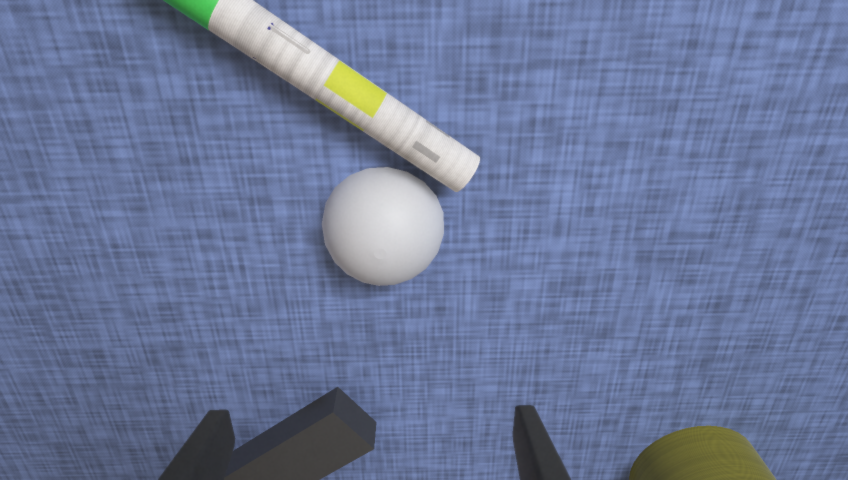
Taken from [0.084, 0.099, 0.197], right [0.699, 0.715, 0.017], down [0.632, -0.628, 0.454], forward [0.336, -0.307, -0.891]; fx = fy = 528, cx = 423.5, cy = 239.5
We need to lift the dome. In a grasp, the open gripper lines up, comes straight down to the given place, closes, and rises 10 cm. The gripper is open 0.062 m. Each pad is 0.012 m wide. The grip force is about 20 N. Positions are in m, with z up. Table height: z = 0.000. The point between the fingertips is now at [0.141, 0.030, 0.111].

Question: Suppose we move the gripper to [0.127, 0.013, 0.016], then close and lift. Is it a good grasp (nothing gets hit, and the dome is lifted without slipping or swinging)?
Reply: No

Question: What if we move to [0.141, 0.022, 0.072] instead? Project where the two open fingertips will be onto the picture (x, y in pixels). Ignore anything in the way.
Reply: [255, 338] and [469, 335]

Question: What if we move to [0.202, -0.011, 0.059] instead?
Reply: [343, 461] and [510, 458]
